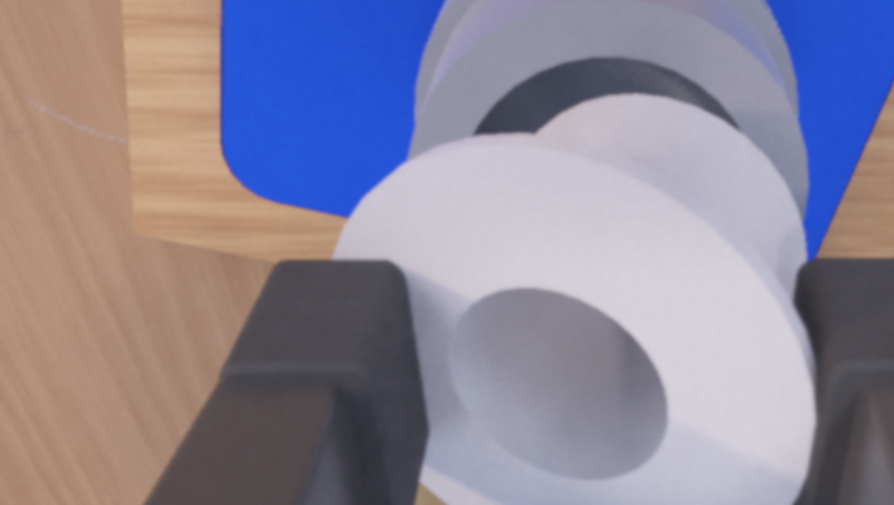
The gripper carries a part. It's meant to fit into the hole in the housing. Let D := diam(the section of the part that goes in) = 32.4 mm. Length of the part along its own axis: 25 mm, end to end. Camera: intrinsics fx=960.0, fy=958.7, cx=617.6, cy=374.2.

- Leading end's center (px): (650, 246)
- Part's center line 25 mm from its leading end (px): (557, 387)
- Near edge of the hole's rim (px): (598, 57)
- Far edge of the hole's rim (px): (615, 324)

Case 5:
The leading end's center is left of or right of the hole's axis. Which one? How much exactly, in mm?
Right, 4.3 mm

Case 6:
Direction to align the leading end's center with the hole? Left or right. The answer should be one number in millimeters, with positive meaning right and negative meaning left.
-4.3
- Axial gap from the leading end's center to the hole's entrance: 8.1 mm
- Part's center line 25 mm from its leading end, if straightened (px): (663, 399)
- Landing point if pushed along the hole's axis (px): (647, 209)
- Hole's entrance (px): (608, 203)
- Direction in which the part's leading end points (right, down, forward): [0.34, -0.58, 0.74]

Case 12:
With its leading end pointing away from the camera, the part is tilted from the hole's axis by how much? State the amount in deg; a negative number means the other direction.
+1

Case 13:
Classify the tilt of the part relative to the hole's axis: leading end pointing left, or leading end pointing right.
Right

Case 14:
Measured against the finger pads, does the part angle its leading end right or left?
Right

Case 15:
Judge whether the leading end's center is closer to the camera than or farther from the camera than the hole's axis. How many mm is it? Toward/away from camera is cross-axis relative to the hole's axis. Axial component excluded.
Farther, 1.0 mm

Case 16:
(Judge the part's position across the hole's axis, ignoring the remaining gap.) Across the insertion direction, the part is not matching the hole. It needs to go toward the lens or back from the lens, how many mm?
Toward the lens, 1.0 mm.
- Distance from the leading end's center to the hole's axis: 4.4 mm
